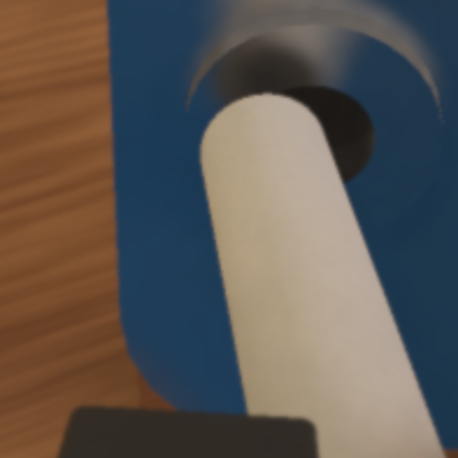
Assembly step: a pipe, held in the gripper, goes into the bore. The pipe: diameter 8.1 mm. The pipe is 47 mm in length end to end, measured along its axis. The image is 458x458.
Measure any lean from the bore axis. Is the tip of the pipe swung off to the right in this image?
No.

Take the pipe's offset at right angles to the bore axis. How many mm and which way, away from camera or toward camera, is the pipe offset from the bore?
1.6 mm toward the camera.

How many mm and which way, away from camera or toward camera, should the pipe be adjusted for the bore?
1.6 mm away from the camera.

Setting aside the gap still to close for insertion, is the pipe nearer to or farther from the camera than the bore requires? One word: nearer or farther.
nearer

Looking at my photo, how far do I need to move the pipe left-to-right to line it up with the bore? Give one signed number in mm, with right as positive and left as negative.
+3.2 mm

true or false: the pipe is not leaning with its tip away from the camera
false
